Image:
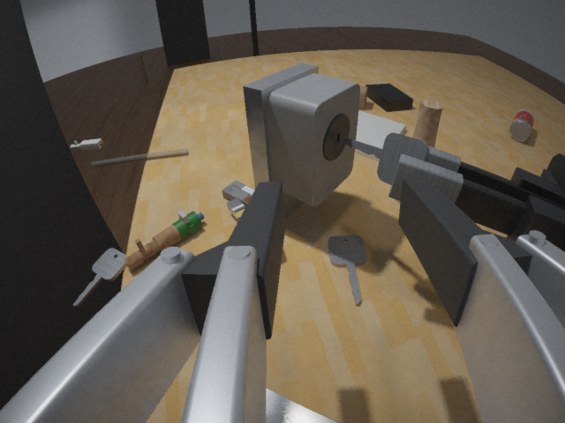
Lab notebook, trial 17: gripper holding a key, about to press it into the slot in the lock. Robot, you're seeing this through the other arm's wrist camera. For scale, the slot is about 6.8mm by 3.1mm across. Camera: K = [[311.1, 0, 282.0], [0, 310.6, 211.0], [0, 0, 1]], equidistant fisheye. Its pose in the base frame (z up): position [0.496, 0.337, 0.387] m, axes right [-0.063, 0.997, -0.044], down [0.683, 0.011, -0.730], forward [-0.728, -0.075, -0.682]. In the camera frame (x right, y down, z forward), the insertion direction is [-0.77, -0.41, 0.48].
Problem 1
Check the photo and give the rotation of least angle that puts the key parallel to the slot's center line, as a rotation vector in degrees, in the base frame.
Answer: [-11, 8, 17]
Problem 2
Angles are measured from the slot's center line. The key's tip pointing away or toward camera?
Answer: away
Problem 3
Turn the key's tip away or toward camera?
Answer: toward
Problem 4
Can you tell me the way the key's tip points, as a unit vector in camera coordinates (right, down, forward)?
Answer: [-0.53, -0.38, 0.76]
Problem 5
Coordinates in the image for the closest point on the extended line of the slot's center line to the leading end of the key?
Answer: (343, 139)
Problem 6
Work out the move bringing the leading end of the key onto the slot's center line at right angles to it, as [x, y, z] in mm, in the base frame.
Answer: [-0.6, 0.4, 1.1]
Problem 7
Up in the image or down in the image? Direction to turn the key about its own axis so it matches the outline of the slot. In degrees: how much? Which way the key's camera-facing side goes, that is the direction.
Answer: Unclear from this view: somewhere between 9 degrees up and 40 degrees down. I'd look again from closer, or from another side.
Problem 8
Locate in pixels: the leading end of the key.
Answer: (342, 141)
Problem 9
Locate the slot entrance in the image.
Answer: (338, 138)
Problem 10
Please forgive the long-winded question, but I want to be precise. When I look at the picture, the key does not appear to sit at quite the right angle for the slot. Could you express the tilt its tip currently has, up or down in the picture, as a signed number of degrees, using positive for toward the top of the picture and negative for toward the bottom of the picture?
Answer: -2°
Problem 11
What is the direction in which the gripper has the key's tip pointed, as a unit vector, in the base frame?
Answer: [-0.78, -0.59, -0.22]
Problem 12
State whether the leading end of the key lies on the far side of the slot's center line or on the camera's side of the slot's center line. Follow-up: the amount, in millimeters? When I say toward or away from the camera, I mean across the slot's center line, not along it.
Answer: 0 mm
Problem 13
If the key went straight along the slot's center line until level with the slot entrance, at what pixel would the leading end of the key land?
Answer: (337, 139)
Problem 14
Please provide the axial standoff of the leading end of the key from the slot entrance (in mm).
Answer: 4
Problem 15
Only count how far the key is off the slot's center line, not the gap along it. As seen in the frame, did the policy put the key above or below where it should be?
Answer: Below
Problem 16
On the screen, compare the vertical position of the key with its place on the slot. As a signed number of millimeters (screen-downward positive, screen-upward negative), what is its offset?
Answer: +1 mm
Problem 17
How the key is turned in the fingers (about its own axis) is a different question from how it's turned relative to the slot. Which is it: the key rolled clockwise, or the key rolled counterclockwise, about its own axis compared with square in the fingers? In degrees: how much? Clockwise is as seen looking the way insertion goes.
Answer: Can't tell exactly from this view: somewhere between 31 degrees clockwise and 18 degrees counterclockwise. I'd look again from closer, or from another side.
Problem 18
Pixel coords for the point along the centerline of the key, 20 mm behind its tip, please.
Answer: (365, 149)
